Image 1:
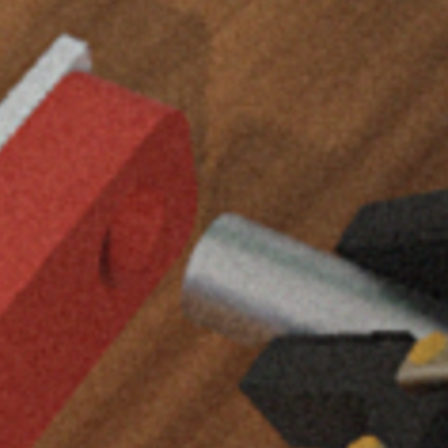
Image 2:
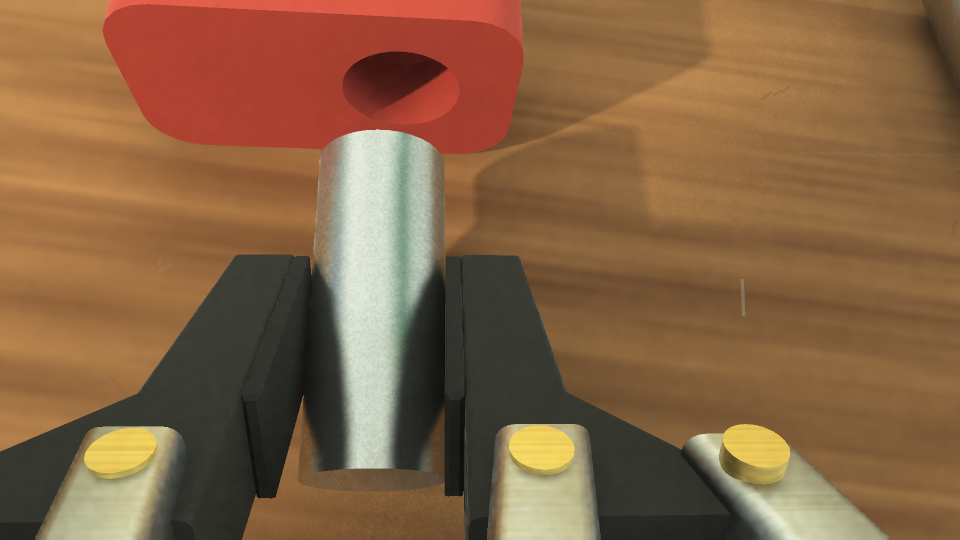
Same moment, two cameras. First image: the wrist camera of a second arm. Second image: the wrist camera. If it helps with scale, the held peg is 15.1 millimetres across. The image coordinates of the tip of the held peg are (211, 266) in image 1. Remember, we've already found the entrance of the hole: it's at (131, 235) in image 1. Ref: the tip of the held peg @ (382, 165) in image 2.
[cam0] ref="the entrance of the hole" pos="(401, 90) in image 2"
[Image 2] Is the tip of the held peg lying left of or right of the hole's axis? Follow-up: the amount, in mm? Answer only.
left, 2.0 mm

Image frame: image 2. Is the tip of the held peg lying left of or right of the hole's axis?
left

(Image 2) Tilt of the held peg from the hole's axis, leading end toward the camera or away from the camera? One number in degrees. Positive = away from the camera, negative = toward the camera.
0

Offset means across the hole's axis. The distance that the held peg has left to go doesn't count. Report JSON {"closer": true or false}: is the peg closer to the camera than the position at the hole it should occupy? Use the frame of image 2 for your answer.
{"closer": true}

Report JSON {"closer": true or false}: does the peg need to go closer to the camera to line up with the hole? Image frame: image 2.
{"closer": false}

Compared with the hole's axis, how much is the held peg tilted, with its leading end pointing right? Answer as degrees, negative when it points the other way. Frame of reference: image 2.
0

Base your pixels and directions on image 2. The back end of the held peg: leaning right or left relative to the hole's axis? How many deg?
0°
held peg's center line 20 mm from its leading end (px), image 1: (347, 326)
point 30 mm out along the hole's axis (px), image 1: (326, 321)
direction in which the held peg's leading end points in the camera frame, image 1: [-0.83, -0.33, 0.46]
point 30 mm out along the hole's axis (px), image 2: (395, 296)
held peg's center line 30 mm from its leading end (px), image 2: (375, 406)
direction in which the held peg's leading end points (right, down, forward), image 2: [-0.02, -0.91, 0.40]
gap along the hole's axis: 14.2 mm
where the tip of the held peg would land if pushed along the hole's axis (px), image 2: (386, 71)
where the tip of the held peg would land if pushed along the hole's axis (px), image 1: (120, 226)

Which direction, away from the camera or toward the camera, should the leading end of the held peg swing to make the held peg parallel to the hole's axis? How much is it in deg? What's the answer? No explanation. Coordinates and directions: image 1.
0°
